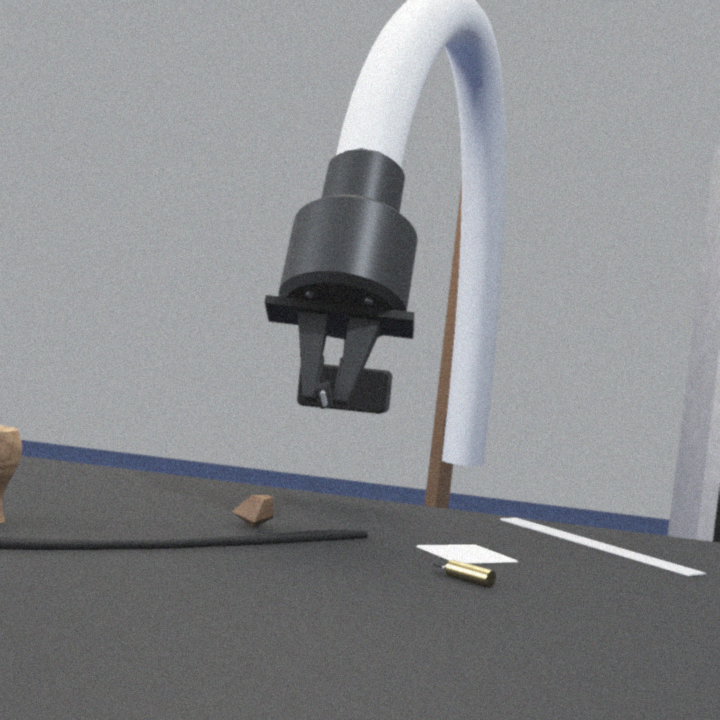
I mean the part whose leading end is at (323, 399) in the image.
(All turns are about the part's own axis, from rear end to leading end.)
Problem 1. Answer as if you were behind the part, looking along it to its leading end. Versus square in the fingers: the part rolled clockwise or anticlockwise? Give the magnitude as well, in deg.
clockwise, 18 degrees
